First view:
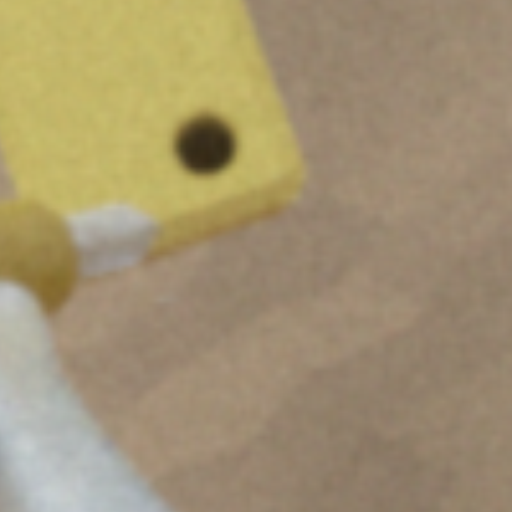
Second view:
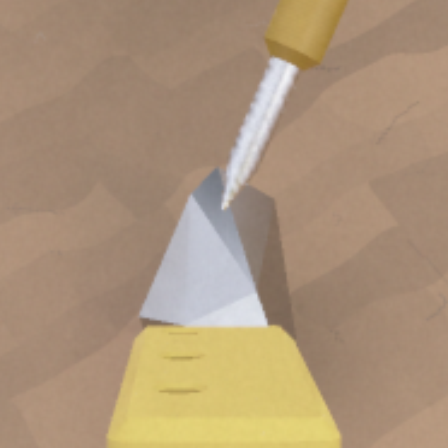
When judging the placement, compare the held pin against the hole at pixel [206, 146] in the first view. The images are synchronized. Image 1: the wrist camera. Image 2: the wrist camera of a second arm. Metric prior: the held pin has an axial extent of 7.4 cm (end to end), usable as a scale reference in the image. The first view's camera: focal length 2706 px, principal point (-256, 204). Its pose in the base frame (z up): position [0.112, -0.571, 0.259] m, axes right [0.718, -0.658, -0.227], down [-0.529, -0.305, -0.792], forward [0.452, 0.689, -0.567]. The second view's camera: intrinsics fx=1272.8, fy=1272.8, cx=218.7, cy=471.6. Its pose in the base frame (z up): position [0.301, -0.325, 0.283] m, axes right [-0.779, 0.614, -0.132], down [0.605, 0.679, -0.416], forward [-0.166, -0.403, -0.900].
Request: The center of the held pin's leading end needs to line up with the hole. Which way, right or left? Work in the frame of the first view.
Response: Right

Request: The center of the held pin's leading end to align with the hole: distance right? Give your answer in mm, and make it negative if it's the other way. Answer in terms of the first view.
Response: 4

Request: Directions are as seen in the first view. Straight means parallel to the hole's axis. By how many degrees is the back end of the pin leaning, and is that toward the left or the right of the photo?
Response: 23°, toward the left.

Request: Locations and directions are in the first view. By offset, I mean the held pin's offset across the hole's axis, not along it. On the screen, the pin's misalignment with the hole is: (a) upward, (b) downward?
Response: (b) downward

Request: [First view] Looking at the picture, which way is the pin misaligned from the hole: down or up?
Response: Down

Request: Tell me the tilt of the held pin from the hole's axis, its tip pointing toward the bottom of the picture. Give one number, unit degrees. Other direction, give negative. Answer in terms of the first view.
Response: -8

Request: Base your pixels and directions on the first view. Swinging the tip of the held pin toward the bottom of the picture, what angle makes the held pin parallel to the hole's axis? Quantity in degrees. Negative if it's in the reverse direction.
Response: 8
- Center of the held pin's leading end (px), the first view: (159, 226)
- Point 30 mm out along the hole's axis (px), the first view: (205, 121)
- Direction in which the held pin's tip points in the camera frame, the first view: [0.53, -0.09, 0.84]
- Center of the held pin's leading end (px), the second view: (223, 209)
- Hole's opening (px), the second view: (182, 330)
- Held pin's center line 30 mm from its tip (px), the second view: (302, 27)
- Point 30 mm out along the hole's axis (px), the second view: (181, 134)
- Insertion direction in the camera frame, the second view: [0.00, 0.97, 0.26]
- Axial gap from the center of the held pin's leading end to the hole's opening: 18 mm
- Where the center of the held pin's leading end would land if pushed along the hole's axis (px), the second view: (222, 324)
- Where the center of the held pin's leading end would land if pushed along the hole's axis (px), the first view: (163, 233)

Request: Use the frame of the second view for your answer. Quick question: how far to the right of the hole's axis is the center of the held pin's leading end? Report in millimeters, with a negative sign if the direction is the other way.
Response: 6

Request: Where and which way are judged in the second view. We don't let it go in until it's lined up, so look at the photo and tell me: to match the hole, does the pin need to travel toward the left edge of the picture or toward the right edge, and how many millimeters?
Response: Toward the left edge, 6 mm
